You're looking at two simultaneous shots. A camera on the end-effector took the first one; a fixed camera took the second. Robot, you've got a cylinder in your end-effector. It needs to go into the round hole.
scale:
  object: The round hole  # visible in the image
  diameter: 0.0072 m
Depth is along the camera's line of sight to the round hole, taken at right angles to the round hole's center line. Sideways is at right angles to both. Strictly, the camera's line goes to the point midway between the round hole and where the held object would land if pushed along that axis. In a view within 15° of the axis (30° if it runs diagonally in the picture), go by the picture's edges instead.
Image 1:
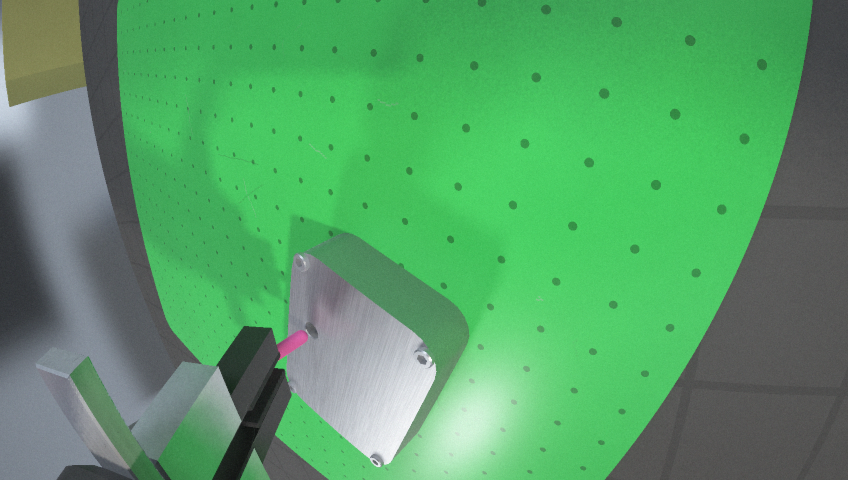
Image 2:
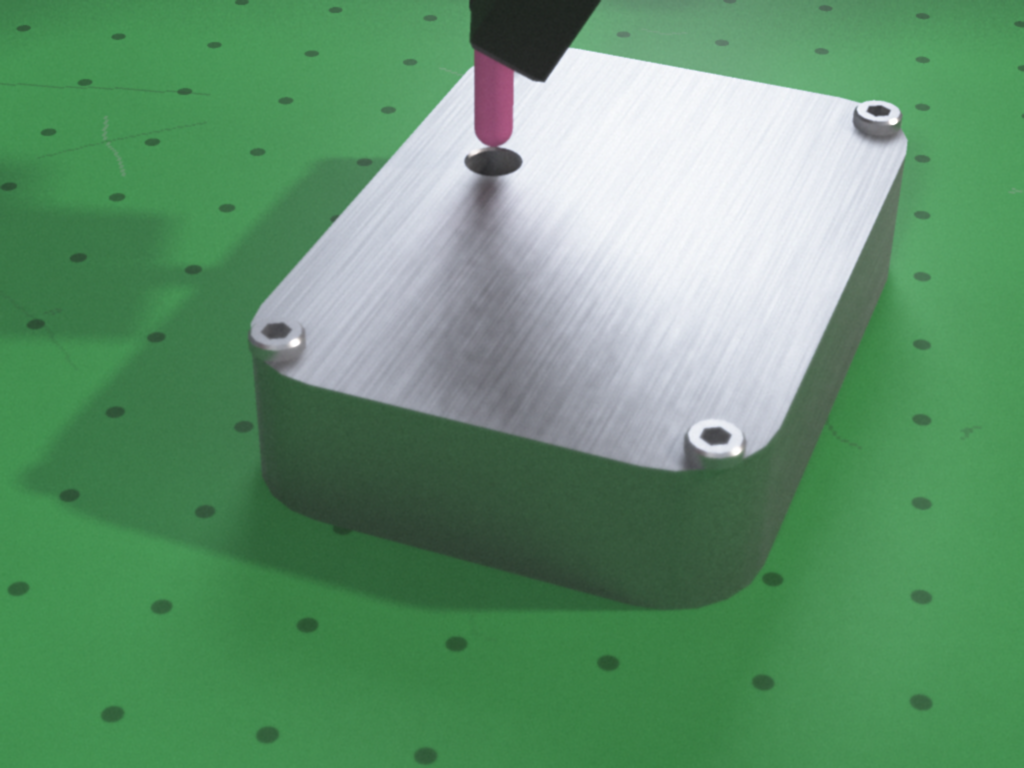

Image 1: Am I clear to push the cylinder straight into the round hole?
Yes. It's lined up and straight, so push it straight in.
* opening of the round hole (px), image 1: (311, 330)
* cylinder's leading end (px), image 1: (306, 333)
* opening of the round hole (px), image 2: (493, 161)
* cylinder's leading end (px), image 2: (493, 144)
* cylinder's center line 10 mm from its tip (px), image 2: (493, 76)
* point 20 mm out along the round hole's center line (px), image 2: (494, 24)
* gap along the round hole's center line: 2.6 mm
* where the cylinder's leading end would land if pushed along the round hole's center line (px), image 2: (493, 161)
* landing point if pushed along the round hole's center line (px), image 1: (311, 330)
